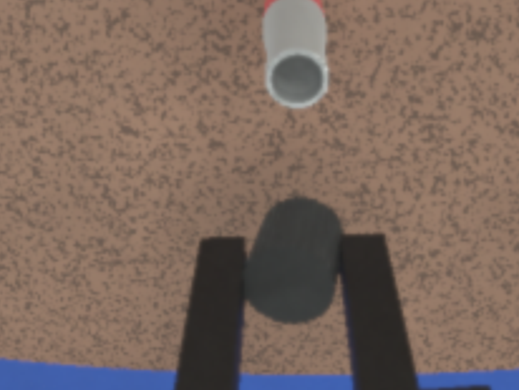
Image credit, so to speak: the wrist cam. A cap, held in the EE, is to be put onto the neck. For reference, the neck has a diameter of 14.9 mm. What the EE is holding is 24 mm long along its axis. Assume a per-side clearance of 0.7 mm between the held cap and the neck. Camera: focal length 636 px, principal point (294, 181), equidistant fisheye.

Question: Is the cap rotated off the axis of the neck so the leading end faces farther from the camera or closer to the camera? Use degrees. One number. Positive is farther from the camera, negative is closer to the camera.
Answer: 5

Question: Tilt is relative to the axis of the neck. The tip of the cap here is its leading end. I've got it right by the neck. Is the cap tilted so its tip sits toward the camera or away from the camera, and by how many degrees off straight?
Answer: Tip away from the camera, 5°

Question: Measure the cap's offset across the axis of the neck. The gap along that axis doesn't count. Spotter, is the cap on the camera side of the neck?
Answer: No
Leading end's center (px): (302, 234)
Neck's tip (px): (297, 79)
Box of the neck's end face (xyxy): [265, 49, 329, 108]
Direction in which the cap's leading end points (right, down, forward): [0.15, -0.42, 0.90]
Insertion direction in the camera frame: [-0.02, -0.49, 0.87]
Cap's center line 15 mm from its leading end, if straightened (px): (304, 269)
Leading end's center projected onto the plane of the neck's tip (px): (301, 221)
